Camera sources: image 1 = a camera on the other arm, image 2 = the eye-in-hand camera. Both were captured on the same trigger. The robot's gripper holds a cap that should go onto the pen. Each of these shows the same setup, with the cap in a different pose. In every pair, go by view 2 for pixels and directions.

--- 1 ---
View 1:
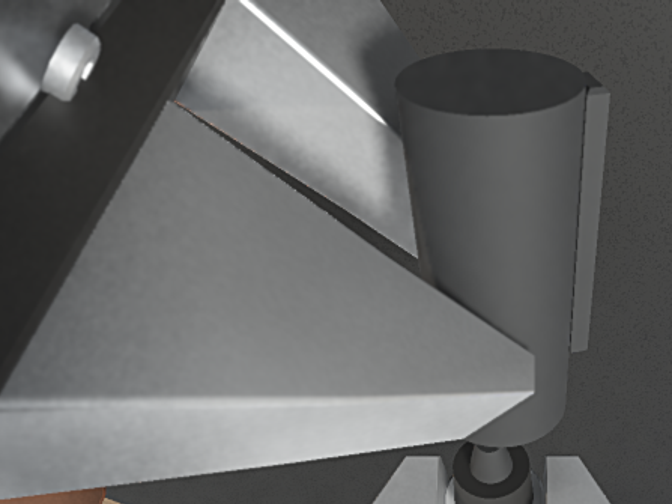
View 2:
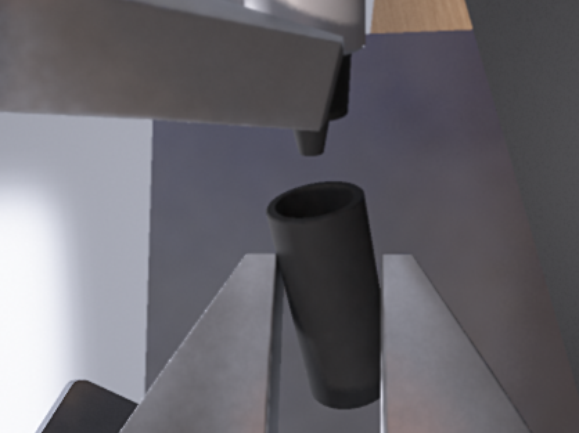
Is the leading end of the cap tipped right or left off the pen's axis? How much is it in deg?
left, 9°

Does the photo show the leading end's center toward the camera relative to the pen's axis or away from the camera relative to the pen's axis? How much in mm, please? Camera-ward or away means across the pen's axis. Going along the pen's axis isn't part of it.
away, 2 mm

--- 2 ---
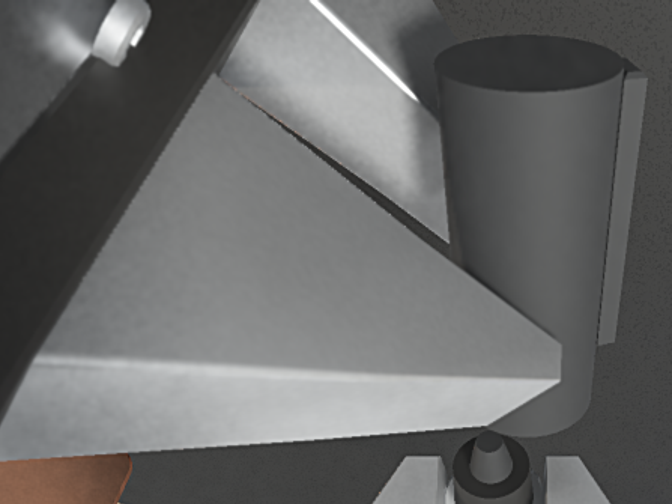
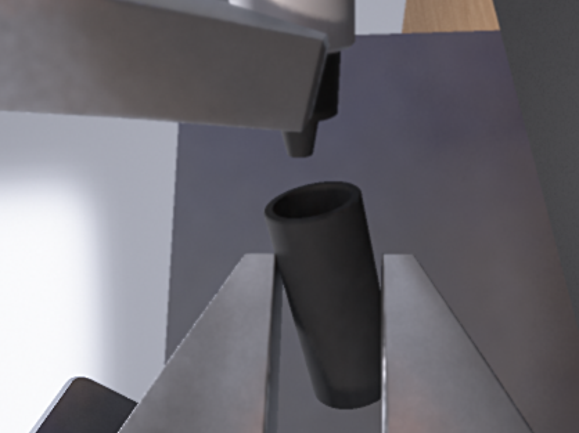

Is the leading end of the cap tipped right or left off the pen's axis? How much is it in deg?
left, 10°

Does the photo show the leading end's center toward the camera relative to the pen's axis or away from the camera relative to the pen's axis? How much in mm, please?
away, 6 mm

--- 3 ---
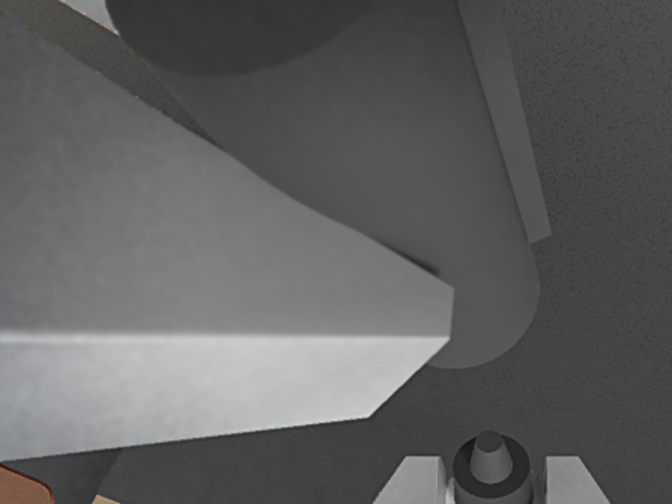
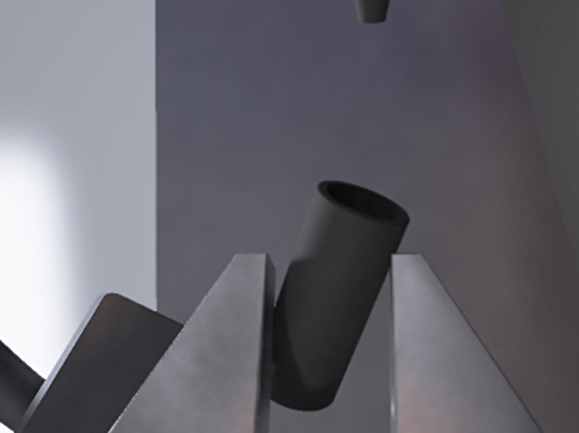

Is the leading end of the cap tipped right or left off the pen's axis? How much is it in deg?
right, 20°

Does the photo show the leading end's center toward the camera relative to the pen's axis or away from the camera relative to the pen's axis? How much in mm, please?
toward, 2 mm

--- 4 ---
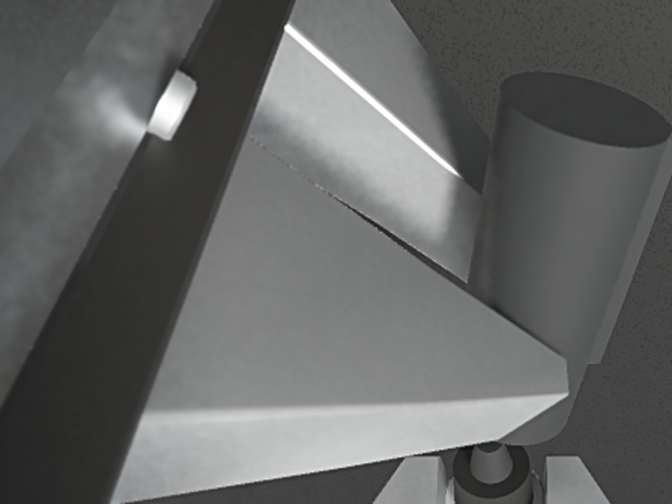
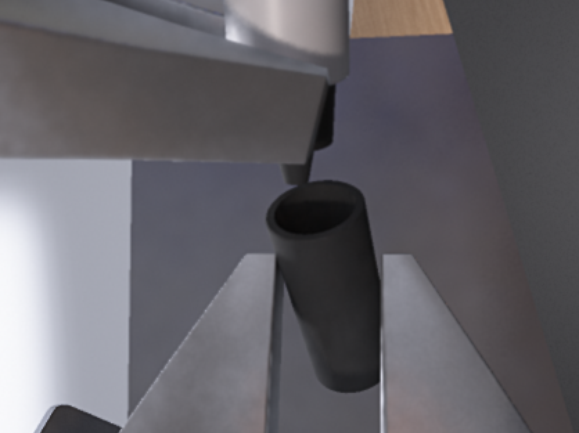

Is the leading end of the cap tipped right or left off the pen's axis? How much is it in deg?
left, 10°

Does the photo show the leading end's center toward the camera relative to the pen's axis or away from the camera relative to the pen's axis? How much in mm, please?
away, 3 mm

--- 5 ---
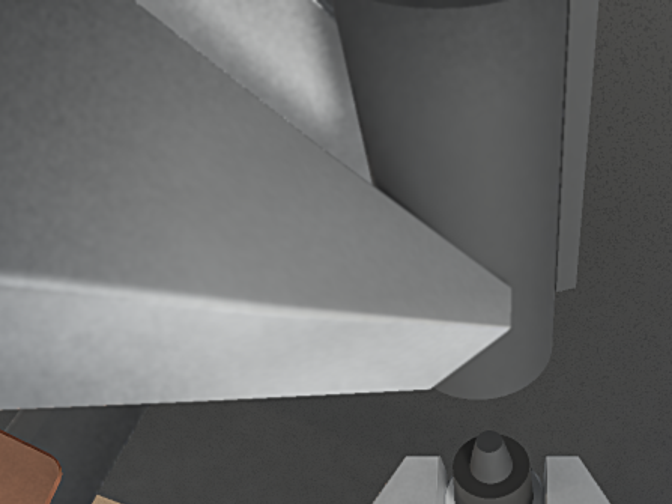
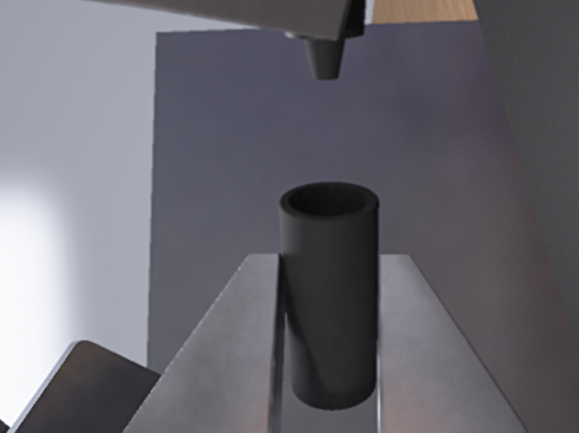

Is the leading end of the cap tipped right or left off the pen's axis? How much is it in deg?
0°

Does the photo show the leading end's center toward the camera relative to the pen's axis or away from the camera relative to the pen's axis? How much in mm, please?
0 mm

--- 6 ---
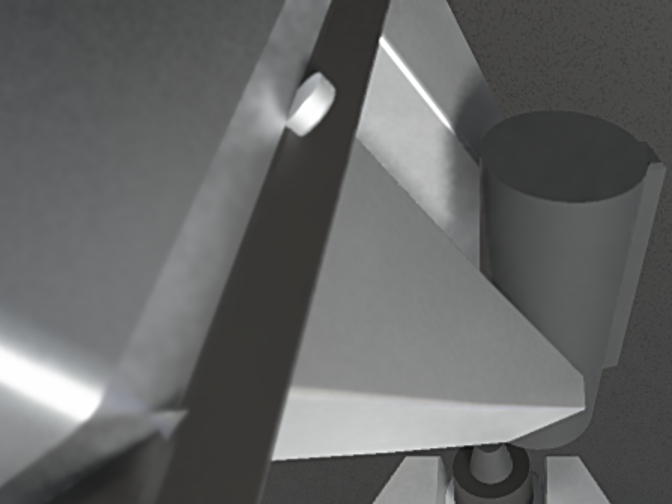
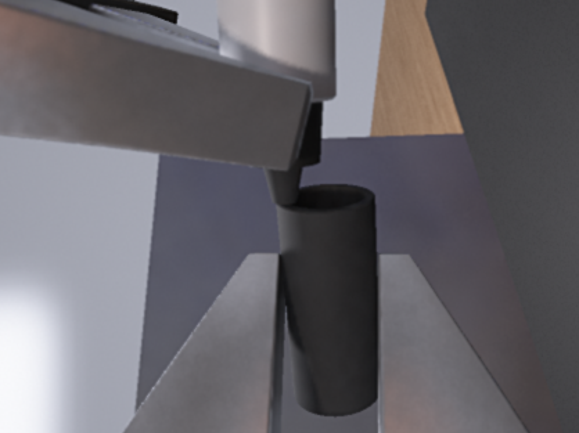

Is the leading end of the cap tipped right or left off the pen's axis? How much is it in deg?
left, 2°

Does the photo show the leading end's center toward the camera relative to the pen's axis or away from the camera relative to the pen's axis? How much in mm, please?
away, 7 mm
